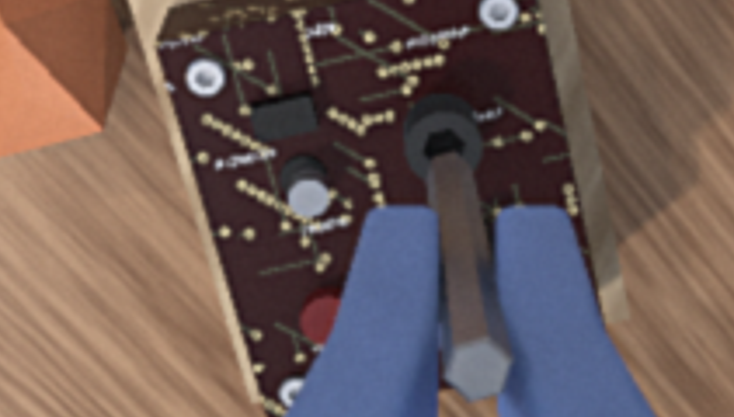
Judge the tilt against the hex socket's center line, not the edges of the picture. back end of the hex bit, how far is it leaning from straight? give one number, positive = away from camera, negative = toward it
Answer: -9°
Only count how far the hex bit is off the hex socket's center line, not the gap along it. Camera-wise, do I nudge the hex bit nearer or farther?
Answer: farther
